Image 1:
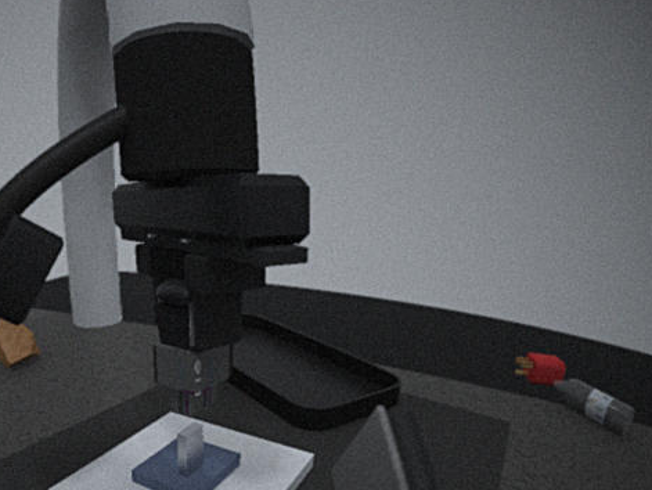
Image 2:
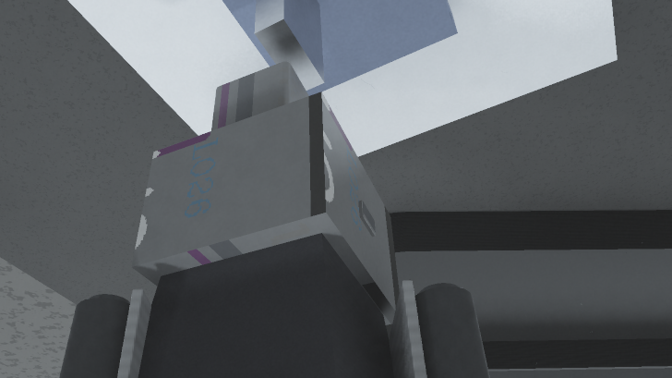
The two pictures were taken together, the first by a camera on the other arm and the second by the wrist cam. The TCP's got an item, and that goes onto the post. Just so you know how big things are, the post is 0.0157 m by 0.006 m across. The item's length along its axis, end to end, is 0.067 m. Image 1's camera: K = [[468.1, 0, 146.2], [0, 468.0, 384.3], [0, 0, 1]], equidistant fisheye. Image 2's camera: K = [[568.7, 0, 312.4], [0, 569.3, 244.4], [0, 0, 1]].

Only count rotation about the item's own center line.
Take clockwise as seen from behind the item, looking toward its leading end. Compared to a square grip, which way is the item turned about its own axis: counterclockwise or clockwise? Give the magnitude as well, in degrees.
23° counterclockwise
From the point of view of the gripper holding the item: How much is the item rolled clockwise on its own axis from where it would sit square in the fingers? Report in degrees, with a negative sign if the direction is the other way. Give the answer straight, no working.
-23
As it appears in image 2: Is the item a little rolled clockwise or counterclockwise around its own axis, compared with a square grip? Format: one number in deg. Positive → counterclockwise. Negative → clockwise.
23
